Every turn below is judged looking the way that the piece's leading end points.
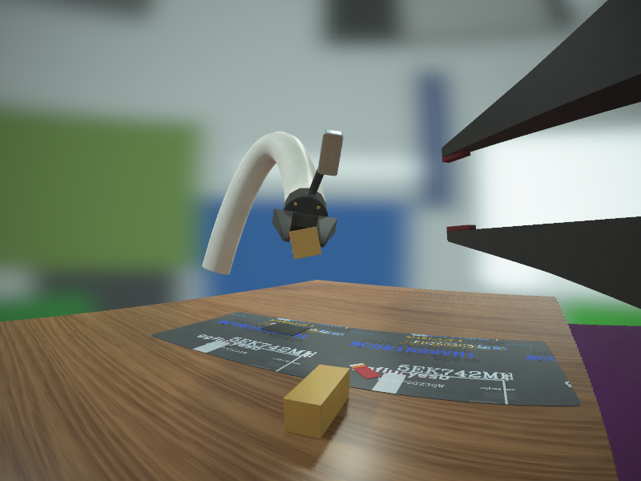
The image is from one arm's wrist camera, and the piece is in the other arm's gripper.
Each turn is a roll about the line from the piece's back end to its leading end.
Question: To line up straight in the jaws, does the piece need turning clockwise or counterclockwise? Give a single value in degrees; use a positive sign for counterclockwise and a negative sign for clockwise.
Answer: 20
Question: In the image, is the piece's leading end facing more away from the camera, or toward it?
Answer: toward
